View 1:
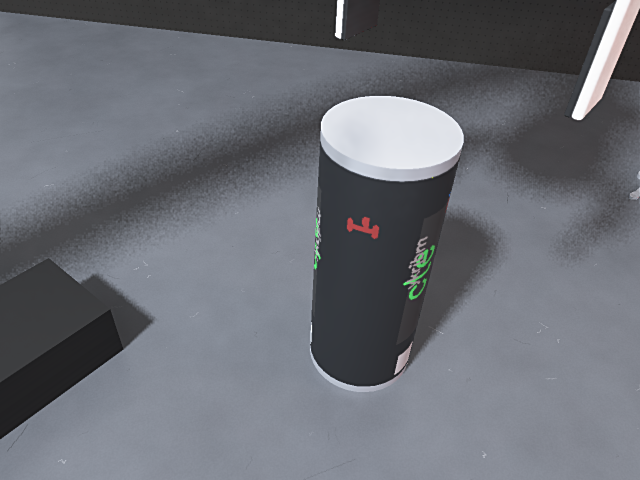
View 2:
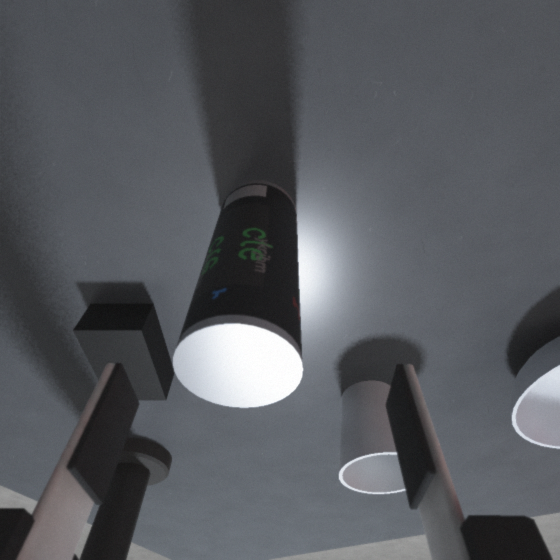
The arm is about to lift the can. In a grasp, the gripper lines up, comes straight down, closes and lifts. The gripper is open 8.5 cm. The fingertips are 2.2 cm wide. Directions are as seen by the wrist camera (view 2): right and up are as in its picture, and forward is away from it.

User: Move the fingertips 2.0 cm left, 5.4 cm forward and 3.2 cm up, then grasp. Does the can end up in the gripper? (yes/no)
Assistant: yes

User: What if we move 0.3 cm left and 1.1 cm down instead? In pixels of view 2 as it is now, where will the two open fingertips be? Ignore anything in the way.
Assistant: (121, 417) and (379, 419)

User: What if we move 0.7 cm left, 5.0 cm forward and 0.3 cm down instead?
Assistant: (159, 359) and (341, 359)

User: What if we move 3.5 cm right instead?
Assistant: (237, 383) and (498, 384)

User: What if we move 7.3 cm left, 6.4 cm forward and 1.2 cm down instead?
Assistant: (39, 370) and (206, 371)

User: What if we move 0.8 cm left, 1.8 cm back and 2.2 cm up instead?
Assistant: (76, 322) and (379, 322)

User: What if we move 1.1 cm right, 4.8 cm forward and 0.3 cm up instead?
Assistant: (199, 347) and (383, 347)

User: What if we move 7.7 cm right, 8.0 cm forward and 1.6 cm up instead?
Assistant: (330, 313) and (487, 313)
